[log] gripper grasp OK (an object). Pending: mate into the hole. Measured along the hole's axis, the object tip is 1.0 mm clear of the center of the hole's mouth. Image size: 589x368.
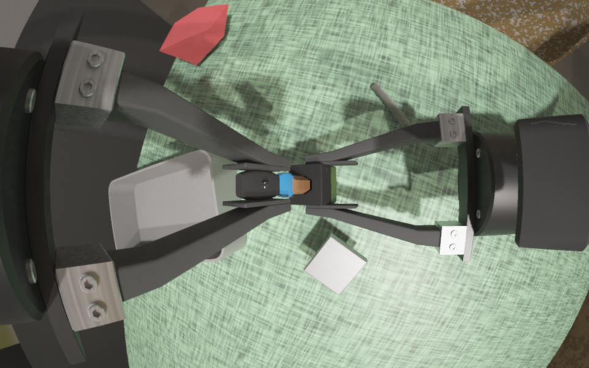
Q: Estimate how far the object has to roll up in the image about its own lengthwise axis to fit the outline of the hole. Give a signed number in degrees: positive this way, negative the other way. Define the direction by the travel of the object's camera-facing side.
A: 0.0

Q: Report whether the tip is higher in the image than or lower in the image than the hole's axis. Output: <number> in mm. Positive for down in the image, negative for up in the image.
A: 0.0

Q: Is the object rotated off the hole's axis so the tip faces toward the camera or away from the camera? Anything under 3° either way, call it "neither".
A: neither

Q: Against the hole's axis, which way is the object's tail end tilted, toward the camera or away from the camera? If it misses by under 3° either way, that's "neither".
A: neither

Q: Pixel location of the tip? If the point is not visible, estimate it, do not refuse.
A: (303, 184)

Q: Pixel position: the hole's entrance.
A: (304, 184)

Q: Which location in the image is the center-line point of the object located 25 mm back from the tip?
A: (279, 185)

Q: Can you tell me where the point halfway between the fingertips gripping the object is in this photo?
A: (278, 185)

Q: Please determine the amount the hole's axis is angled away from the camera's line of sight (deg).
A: 30.1°

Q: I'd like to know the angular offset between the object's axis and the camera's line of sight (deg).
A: 30.3°

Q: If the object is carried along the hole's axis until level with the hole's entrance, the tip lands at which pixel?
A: (304, 184)

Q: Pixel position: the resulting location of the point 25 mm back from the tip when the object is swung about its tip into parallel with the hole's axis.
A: (279, 185)

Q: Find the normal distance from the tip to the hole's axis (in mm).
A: 0.0 mm
